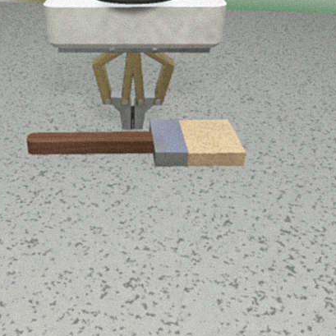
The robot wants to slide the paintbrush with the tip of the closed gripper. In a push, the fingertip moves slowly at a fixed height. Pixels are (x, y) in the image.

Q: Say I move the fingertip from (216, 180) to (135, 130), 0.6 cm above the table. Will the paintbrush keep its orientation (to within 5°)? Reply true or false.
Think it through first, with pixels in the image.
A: In the image, it goes mostly left.
The center of mass is at (157, 141).
The push's line passes through the center of mass.
Pushing left, through the center of mass, slides it with almost no turn.
Answer: true
